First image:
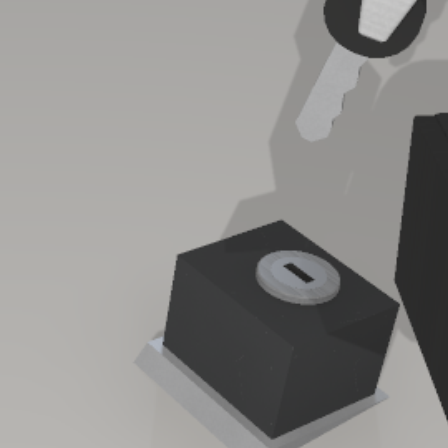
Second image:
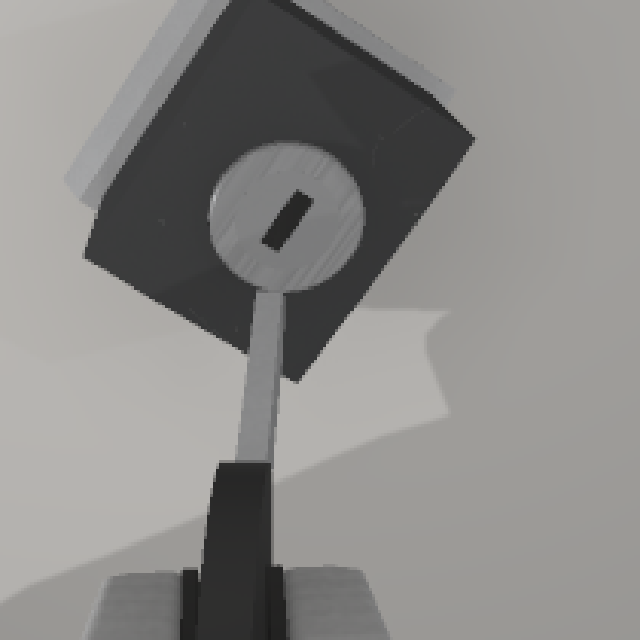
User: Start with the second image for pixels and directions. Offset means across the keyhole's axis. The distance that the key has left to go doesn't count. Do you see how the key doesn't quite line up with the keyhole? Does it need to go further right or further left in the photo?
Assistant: It needs to go further right.

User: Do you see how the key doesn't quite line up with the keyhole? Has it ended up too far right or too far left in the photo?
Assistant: It's ended up too far left.

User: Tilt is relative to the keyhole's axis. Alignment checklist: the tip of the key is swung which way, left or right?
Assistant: right

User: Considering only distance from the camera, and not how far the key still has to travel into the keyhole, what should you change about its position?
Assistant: Move it farther from the camera

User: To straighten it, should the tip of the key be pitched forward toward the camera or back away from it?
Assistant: The tip should be pitched back away from the camera.

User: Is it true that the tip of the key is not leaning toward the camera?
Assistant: No

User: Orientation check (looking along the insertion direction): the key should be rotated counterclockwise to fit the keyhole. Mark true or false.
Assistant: False
